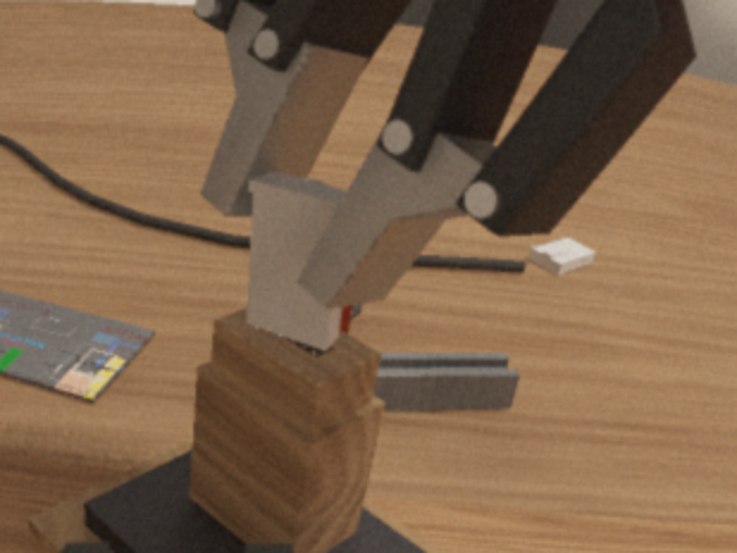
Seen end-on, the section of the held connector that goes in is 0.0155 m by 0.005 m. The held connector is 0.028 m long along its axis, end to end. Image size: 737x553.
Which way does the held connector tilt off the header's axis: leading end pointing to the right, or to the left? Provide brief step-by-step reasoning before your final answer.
Leading end at (291, 331)
20 mm back along its center line: (300, 229)
If it were straight, that would be at (304, 227)
The difference has a component of 3.6 px to the left
At about 6.13 px/mm, that's 3.6 / 6.13 = 0.6 mm
Its top leans asin(0.6 / 20) = 2° that way, so its leading end points to the right
=> right
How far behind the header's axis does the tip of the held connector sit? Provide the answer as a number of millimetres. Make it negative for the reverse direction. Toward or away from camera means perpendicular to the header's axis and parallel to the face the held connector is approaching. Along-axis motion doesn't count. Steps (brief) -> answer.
Leading end at (291, 331), header at (297, 335)
Gap along the axis ≈ 12.8 mm
Pushed straight in, it lands at (284, 391)
Its miss has a component of 56.6 px toward the viewer
Scale that way ≈ 2.83 px/mm
Offset = 56.6 / 2.83 = 20.0 mm
=> -20.0
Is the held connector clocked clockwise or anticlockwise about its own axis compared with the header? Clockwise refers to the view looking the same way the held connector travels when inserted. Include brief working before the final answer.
Across its leading end, its midline runs from (252, 318) to (332, 345)
Matched to the header, that would run from (261, 312) to (324, 351)
So it's rolled about 18° anticlockwise
=> anticlockwise
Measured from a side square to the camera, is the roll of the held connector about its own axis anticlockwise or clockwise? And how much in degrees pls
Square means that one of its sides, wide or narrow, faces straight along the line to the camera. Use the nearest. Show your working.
Across its leading end, its midline runs from (252, 318) to (332, 345)
Square to the camera, that would run from (247, 327) to (336, 335)
So it's rolled about 23° clockwise
=> clockwise, 23 degrees
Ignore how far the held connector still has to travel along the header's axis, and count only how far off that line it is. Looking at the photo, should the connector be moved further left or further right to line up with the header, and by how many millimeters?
Further right, 1.0 mm
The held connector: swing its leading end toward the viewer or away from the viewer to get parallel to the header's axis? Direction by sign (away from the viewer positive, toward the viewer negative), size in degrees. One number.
-3
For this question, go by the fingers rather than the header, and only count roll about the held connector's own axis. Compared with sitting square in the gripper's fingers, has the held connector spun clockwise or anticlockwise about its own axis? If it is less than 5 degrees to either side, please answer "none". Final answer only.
anticlockwise
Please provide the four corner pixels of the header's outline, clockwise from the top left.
(259, 322), (278, 315), (335, 348), (316, 357)
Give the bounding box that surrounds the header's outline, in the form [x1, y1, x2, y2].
[259, 315, 335, 357]
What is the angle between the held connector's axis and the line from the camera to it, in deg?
56 degrees
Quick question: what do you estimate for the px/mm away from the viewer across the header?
2.6
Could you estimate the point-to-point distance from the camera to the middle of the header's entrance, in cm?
17.7 cm
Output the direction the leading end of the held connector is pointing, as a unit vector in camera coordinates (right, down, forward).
[-0.02, 0.81, 0.59]
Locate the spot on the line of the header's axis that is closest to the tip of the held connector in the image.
(304, 279)
